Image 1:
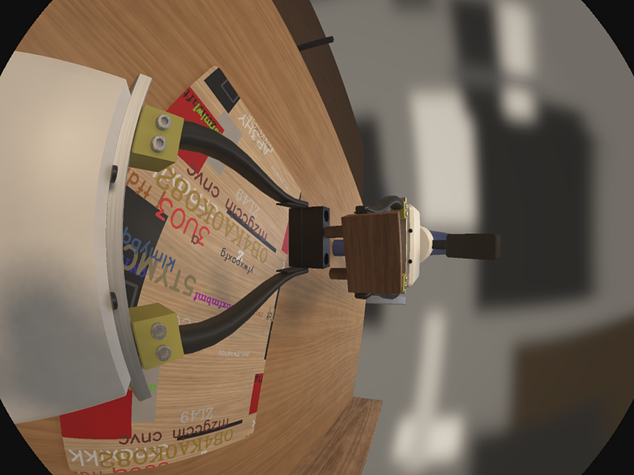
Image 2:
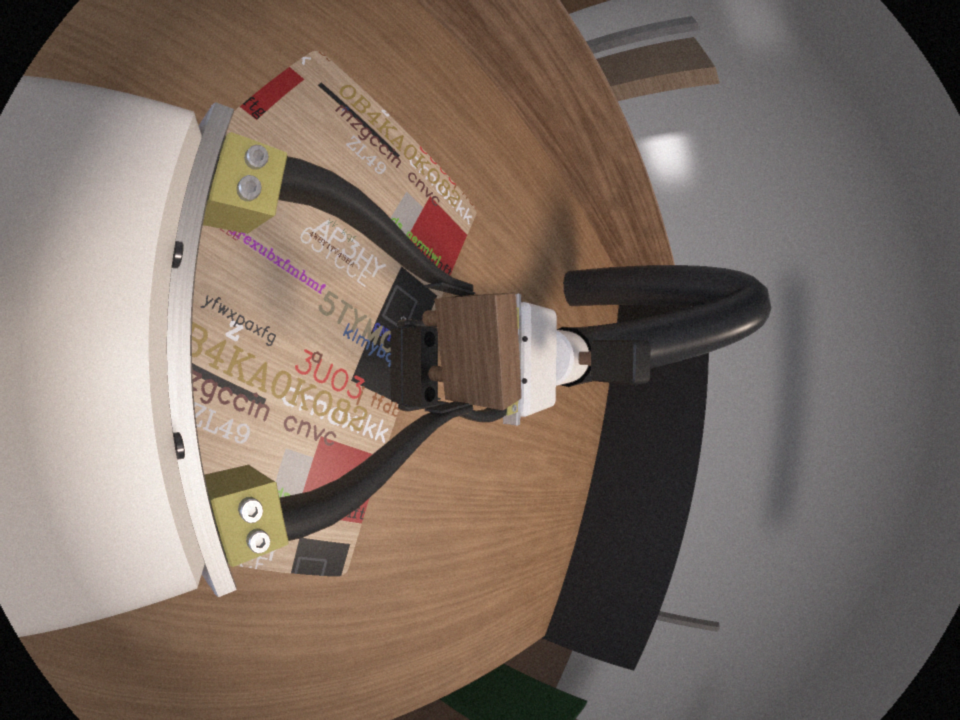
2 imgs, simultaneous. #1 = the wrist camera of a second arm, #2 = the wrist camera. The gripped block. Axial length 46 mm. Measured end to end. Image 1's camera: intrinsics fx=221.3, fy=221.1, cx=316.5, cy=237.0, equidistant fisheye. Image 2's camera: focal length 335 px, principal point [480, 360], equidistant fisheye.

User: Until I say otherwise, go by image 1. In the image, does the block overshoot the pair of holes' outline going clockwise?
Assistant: No.
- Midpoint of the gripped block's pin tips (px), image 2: [430, 346]
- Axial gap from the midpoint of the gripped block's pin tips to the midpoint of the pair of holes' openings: 1.1 mm

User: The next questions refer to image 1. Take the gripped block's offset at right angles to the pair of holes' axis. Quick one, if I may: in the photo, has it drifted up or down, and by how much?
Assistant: Down, 10.3 mm

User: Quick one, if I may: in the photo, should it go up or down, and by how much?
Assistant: Up, 10.3 mm
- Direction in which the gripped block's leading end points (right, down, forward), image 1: [-0.91, 0.04, 0.42]
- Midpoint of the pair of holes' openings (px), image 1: [326, 237]
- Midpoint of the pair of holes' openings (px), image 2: [429, 366]
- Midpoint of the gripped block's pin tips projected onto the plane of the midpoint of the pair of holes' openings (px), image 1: [326, 253]
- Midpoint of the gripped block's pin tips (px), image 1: [328, 253]

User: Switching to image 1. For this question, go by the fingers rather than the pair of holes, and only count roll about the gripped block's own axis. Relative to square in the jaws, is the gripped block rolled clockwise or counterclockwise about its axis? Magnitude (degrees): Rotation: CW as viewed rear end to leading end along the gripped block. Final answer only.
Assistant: Counterclockwise, 11°

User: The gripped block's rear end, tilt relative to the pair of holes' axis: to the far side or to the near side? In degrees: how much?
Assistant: Near side, 1°
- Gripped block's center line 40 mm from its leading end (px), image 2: [497, 350]
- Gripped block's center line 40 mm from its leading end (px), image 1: [390, 252]
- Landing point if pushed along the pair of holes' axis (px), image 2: [428, 346]
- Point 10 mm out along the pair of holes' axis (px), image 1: [341, 237]
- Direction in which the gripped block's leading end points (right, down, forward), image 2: [-0.80, -0.07, 0.59]
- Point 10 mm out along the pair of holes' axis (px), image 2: [444, 367]

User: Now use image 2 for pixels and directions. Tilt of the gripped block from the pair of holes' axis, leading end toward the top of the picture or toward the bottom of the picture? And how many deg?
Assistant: Up, 2°

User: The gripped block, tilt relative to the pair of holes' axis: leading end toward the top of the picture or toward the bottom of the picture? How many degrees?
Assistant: Up, 2°
